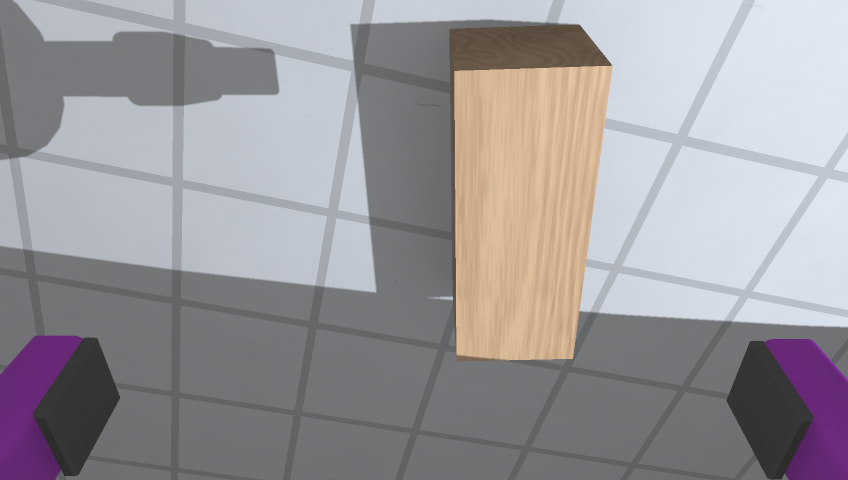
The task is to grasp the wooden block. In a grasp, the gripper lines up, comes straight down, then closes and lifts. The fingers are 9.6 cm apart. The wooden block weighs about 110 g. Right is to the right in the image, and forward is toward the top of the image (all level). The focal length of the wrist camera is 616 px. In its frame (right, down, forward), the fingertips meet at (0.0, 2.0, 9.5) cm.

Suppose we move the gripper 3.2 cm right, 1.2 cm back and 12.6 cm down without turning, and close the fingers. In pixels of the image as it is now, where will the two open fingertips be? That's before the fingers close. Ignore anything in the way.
(375, 121) and (663, 122)

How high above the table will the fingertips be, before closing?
1.0 cm

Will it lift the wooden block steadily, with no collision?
Yes.
